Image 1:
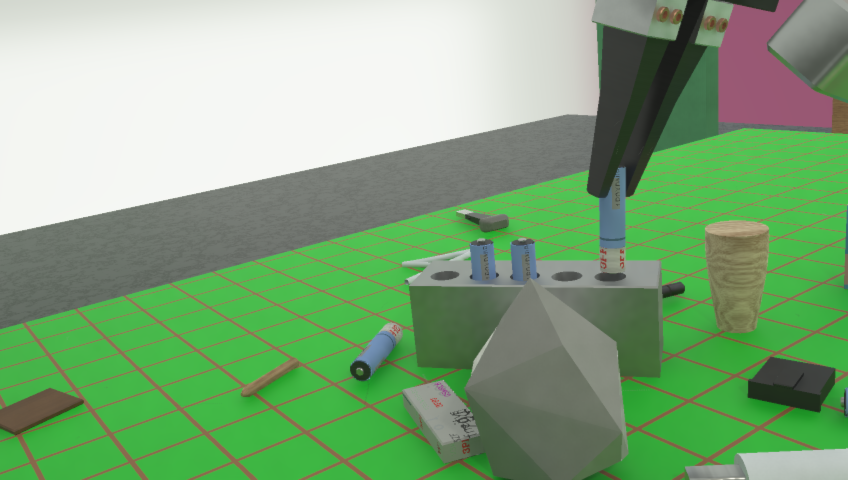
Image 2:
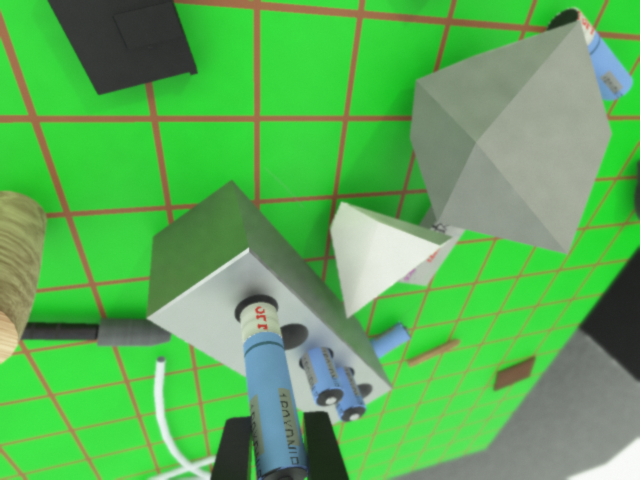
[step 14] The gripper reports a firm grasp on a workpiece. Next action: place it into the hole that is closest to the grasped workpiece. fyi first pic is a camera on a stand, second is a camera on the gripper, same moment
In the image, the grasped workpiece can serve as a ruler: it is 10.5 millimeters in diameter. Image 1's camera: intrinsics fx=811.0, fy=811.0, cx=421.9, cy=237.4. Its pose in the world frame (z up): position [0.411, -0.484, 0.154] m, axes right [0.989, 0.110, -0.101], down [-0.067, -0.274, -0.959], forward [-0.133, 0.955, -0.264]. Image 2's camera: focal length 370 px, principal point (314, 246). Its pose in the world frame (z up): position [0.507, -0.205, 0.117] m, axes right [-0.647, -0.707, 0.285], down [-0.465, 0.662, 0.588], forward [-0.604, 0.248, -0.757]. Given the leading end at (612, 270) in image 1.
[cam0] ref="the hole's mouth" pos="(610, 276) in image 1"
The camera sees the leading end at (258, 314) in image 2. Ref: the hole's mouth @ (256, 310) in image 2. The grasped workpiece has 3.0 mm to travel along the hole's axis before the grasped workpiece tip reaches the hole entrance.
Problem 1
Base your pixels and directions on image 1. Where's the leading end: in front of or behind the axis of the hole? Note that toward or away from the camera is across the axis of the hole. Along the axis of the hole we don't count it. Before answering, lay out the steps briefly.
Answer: Image 1: leading end at (612, 270), hole at (610, 276)
Image 2: leading end at (258, 314), hole at (256, 310)
Let g be the gap along the axis, d the offset away from image 1's camera, and s the offset to the right in image 1
s ≈ 1.1 mm
In image 1 it looks 2.5 mm out along the axis: 0.95 g + 0.32 d = 2.5
In image 2 it looks 0.3 mm across the axis (right is positive): -0.83 d - 0.55 s = 0.3
Solving: g = 3.0 mm, d = -1.1 mm
Answer: in front
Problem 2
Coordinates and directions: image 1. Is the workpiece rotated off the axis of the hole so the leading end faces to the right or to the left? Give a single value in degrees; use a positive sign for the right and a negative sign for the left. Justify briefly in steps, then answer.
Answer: Leading end at (612, 270)
30 mm back along its center line: (612, 200)
If it were straight, that would be at (609, 200)
The difference has a component of 2.4 px to the right
At about 2.51 px/mm, that's 2.4 / 2.51 = 1.0 mm
Its tail end leans asin(1.0 / 30) = 2° that way, so its leading end points to the left
Answer: -2
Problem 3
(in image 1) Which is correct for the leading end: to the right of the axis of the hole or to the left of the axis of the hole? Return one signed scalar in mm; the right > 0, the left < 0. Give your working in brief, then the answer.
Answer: Leading end at (612, 270), hole at (610, 276)
Gap along the axis ≈ 3.0 mm
Pushed straight in, it lands at (612, 277)
Its miss has a component of 2.7 px to the right
Scale that way ≈ 2.44 px/mm
Offset = 2.7 / 2.44 = 1.1 mm
Answer: 1.1
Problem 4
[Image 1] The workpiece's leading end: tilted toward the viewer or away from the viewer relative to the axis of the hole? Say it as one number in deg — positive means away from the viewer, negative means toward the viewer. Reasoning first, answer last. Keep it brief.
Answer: If it were straight, the workpiece would be seen about 72° from end-on
It's seen about 74° from end-on
Its tail end leans 74 - 72 = 2° away from the viewer, so its leading end points toward the viewer
Answer: -2
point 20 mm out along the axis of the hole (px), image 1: (608, 230)
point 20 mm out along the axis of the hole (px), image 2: (269, 367)
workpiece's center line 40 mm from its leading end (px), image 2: (280, 458)
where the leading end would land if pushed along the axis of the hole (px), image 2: (256, 307)
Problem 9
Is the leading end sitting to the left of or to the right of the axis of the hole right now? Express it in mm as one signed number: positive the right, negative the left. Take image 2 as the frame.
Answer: 0.3
